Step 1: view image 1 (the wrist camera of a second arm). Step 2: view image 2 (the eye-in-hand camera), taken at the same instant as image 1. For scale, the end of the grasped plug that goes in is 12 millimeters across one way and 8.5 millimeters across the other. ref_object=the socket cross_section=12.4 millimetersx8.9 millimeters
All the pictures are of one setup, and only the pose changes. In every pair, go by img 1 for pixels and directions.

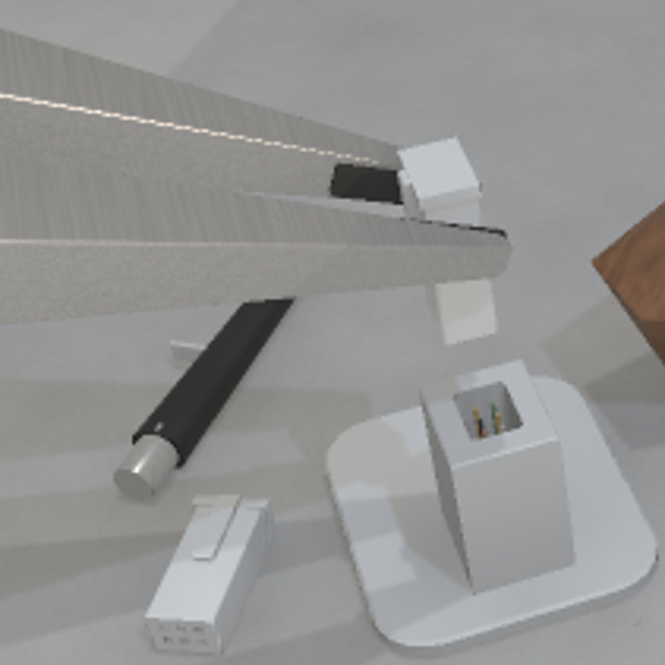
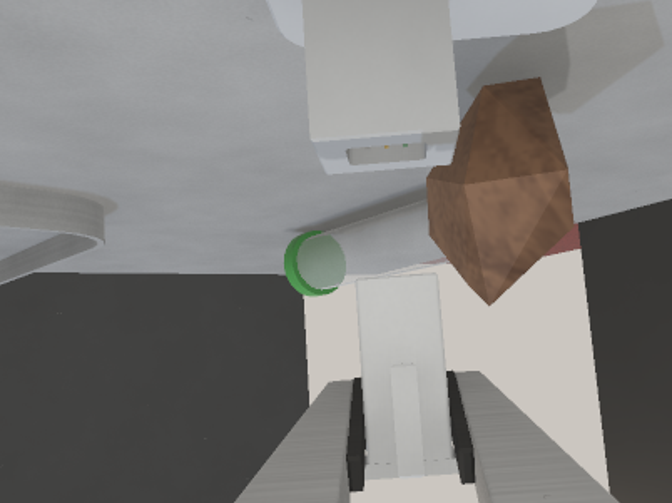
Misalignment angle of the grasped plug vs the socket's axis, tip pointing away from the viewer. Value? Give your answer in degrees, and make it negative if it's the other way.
0.0
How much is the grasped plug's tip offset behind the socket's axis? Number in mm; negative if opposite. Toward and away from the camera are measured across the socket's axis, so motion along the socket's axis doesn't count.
0
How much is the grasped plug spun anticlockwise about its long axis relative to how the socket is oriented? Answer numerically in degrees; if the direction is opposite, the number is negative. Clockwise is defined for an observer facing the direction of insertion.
-0.4

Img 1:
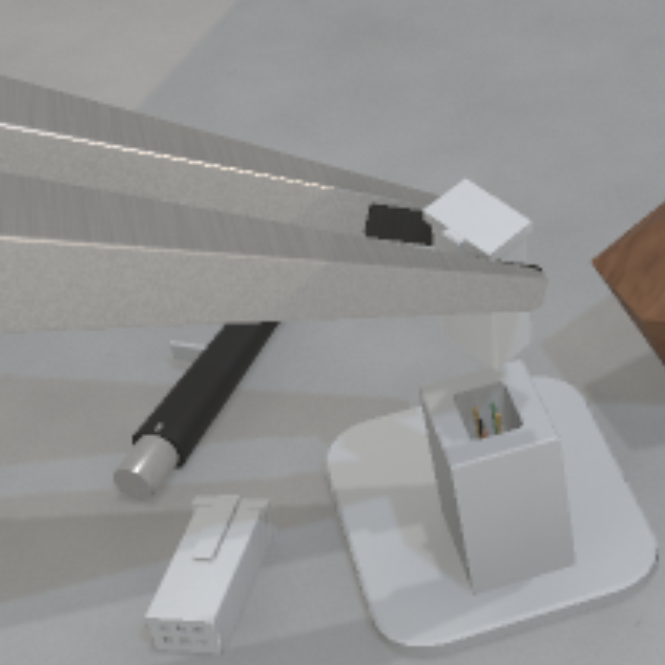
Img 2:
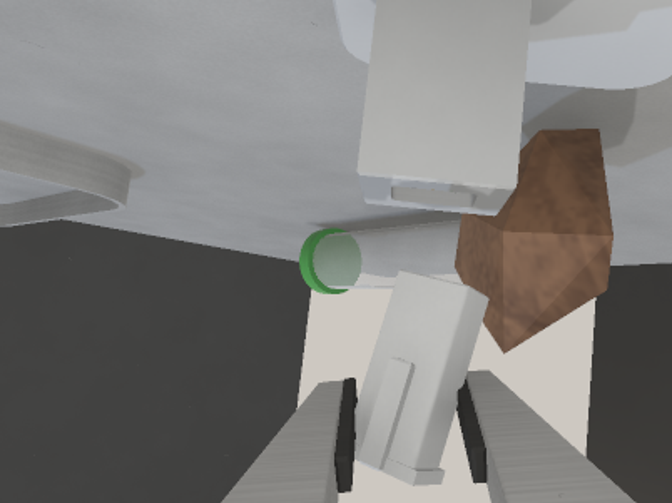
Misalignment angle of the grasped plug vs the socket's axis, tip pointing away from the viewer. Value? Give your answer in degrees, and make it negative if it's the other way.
11.4
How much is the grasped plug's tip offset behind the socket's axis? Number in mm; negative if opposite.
3
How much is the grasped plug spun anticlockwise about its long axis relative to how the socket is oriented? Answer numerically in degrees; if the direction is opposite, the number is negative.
29.7

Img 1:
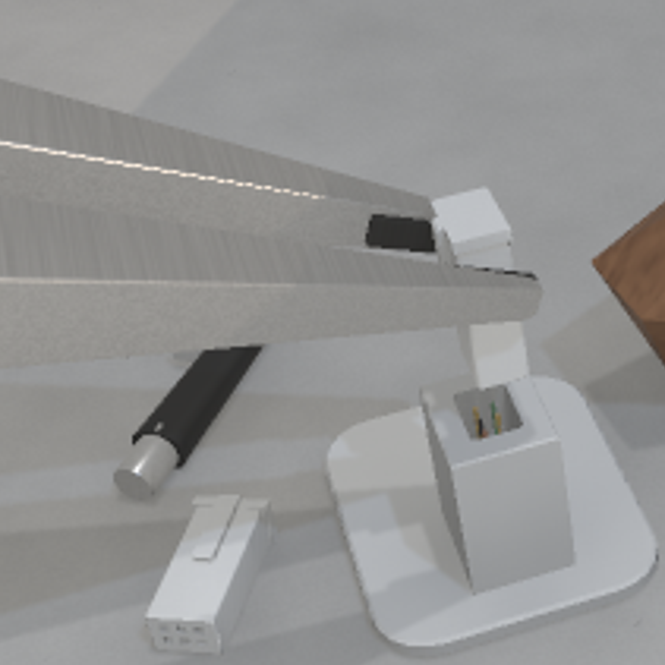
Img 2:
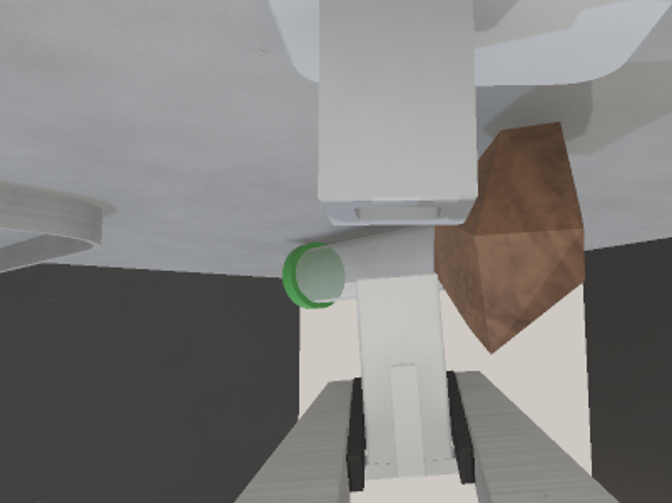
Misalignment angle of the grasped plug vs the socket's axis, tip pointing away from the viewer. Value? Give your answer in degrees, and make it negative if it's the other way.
-3.8
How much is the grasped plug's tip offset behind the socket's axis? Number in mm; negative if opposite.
0
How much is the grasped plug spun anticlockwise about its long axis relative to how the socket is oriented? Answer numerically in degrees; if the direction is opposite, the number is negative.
0.2
